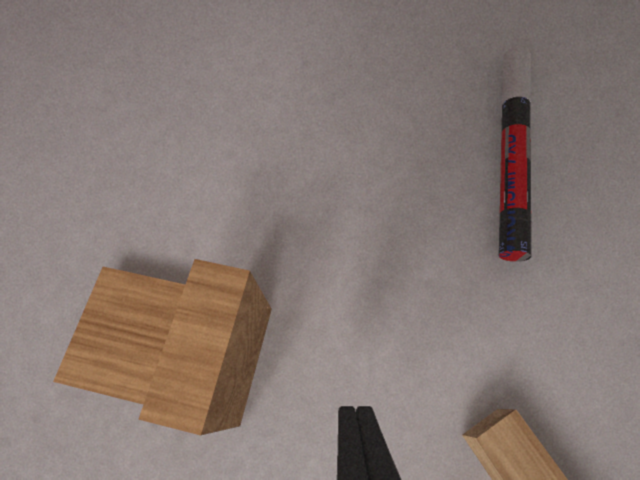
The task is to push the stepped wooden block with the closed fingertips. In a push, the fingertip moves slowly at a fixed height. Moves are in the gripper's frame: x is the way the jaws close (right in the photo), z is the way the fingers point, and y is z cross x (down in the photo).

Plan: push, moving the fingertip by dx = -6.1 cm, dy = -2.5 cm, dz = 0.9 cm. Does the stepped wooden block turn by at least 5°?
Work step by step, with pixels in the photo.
The push goes from [355, 425] to [196, 349].
In the photo, it goes mostly left.
The center of mass is at [190, 346]. Projected to the push's height, it's at [164, 335].
The push's line passes through the center of mass.
Pushing left, through the center of mass, slides it with almost no turn.
Answer: No
